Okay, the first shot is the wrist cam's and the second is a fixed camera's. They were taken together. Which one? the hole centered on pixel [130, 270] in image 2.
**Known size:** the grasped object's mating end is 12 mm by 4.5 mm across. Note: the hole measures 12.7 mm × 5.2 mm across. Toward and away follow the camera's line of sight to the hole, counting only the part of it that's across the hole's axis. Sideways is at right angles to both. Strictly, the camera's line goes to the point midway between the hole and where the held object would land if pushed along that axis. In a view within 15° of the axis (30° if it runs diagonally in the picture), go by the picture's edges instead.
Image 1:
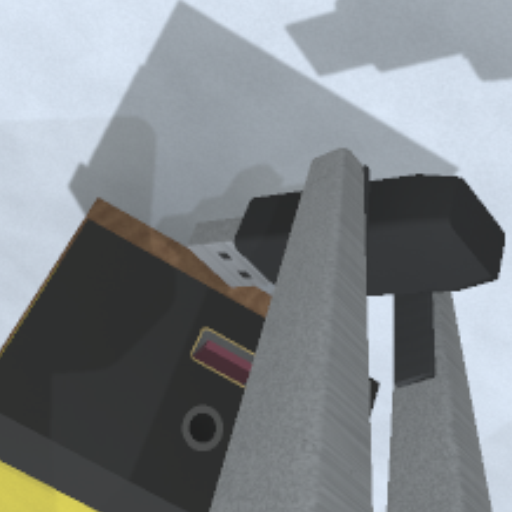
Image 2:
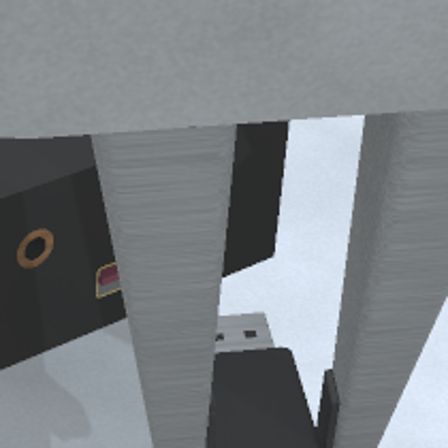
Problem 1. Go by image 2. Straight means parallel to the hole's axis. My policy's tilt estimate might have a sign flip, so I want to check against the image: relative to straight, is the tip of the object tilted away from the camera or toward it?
The tip is tilted away from the camera.
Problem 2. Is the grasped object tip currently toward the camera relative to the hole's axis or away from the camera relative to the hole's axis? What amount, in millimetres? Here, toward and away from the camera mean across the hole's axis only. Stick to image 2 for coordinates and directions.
Away, 14.1 mm
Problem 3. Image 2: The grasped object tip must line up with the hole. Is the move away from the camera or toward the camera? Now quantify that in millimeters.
Toward, 14.1 mm
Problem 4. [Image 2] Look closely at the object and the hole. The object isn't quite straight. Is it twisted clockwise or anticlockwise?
anticlockwise
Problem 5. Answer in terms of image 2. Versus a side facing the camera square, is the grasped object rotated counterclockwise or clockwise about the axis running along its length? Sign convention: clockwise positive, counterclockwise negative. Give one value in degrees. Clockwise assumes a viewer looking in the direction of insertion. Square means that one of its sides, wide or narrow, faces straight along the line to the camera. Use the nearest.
+13
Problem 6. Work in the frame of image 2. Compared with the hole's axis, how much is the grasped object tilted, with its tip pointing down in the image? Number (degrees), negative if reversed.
-21
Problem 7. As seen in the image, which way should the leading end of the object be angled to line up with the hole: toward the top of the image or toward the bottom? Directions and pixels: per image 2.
bottom
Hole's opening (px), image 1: (231, 360)
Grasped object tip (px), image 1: (213, 255)
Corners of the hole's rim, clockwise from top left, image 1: (204, 328), (270, 364), (258, 394), (191, 356)
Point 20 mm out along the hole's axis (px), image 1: (279, 319)
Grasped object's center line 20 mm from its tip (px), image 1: (311, 245)
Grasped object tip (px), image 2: (228, 325)
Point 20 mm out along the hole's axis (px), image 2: (207, 335)
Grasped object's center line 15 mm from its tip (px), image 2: (243, 384)
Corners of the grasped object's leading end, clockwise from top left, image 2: (191, 317), (264, 311), (264, 333), (191, 340)
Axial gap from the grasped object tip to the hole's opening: 11.7 mm
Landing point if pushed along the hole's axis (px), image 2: (183, 289)
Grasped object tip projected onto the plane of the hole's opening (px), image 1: (190, 282)
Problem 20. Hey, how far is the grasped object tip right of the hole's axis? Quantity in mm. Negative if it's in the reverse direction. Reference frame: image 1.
-8.5
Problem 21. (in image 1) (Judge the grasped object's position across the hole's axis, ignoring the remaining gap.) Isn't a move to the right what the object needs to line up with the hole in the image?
Yes
